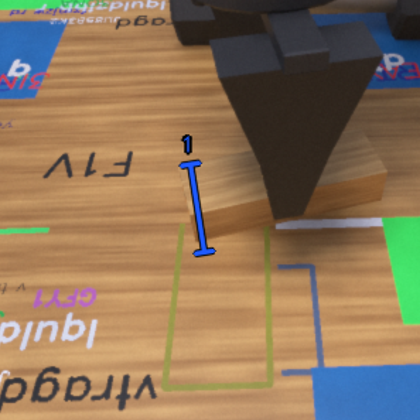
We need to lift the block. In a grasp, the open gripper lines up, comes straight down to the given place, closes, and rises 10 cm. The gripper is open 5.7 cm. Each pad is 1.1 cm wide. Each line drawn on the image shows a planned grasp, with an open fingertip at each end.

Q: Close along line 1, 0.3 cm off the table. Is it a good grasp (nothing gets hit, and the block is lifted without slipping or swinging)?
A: Yes.
